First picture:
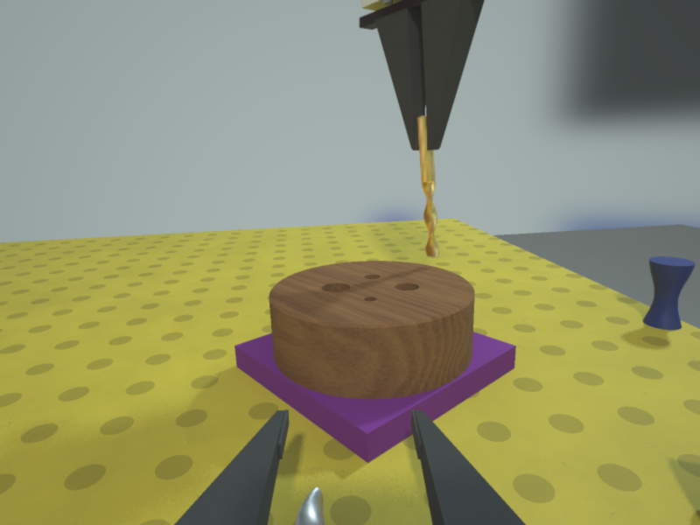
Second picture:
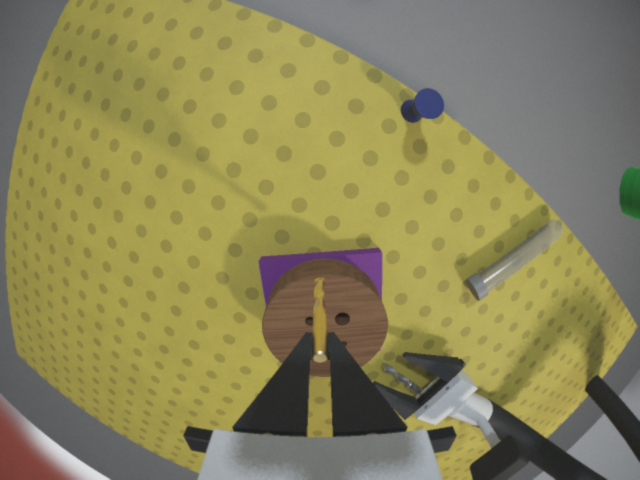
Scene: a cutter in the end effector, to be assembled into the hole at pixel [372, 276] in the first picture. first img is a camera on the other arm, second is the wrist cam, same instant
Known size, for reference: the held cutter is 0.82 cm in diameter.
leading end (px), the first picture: (432,255)
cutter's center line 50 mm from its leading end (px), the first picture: (427,172)
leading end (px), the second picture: (319,279)
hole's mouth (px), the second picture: (310,321)
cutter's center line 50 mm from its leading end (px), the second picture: (319,321)
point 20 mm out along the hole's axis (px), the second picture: (309,335)
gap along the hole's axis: 6.7 mm
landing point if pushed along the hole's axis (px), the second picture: (319,275)
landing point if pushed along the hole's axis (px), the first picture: (432,266)
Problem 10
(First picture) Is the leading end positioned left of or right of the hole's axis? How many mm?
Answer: right, 35.3 mm
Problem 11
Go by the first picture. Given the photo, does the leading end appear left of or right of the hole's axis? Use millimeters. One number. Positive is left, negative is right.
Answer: -35.3
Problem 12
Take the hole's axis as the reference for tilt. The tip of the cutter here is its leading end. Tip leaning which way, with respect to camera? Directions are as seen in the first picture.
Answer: Away from the camera.
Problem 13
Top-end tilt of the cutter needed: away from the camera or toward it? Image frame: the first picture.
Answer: The top end needs tilting 4° away from the camera.
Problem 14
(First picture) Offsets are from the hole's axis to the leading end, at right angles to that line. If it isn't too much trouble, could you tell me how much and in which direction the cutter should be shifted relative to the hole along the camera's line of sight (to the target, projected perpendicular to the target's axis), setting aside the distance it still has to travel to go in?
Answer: 22.5 mm toward the camera
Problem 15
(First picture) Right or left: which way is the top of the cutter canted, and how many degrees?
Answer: Left, 4 degrees
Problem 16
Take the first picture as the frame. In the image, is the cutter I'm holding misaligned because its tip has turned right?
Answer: Yes
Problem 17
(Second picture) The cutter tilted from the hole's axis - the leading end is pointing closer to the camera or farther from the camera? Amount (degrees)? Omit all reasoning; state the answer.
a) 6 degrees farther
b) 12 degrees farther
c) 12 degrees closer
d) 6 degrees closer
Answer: d
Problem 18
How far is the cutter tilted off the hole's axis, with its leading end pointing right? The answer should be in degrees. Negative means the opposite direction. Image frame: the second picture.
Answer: 0
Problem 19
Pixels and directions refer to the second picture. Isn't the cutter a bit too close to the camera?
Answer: Yes
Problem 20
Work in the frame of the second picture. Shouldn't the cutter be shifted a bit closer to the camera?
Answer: No
